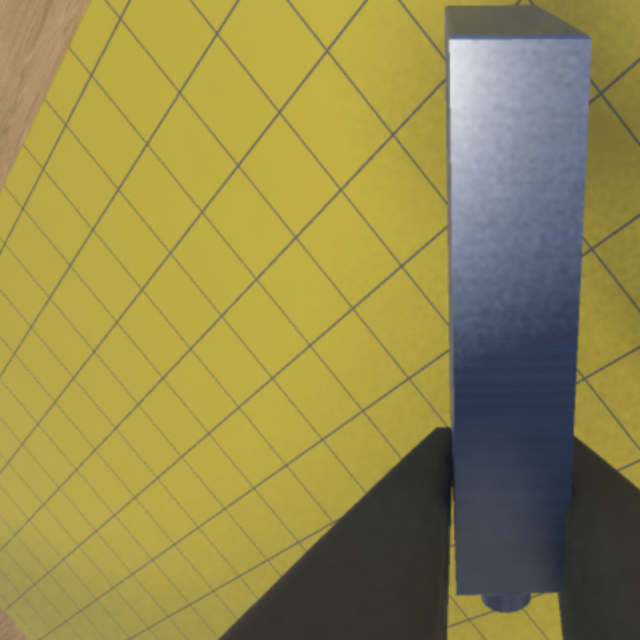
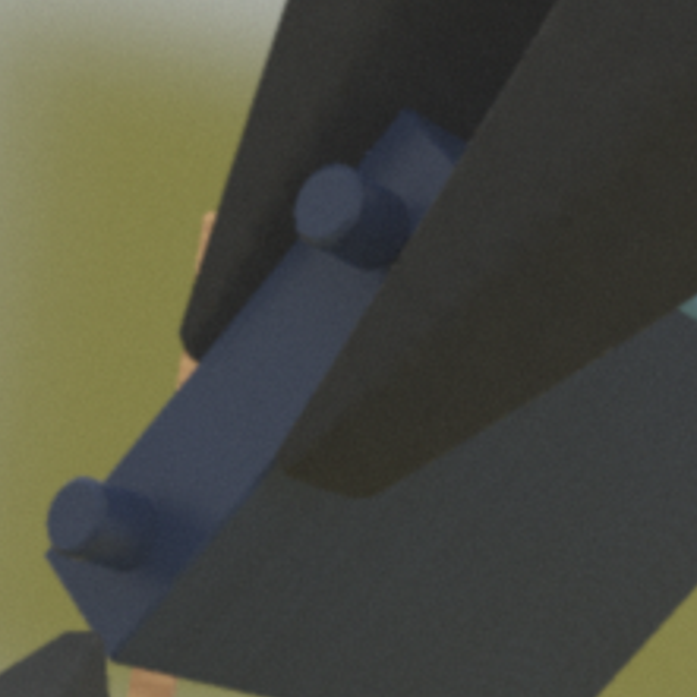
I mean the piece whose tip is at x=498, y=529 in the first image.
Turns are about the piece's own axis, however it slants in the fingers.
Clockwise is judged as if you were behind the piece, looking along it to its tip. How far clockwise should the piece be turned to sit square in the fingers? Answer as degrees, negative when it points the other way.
+2
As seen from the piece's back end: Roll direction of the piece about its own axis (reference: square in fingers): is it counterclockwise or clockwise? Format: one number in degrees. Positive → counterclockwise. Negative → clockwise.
+2
